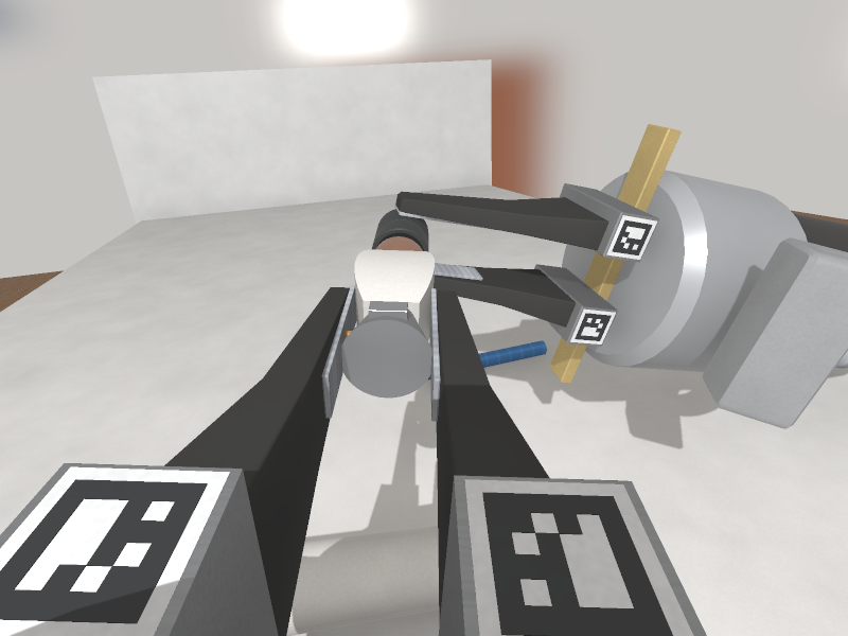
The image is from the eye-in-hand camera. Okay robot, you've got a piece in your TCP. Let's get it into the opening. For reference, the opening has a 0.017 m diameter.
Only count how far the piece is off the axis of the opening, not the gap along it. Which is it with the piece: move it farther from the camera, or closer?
Move it farther from the camera, 2.0 mm.

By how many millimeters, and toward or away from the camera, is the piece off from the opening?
2.0 mm toward the camera.

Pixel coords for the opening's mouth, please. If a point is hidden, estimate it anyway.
(399, 256)

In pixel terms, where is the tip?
(399, 260)

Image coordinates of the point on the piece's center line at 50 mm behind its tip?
(388, 345)

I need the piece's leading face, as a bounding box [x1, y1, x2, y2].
[374, 237, 423, 283]

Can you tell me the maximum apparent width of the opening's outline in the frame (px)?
50 px

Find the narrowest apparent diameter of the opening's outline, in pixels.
47 px

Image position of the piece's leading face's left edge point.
(374, 257)

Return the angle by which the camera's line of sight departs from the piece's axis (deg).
23°

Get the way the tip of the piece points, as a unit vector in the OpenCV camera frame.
[0.01, -0.49, 0.87]

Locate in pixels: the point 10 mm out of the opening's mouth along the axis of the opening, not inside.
(398, 268)

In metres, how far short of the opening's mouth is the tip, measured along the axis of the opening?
0.0082 m

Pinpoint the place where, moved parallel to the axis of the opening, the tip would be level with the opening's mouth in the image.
(400, 251)
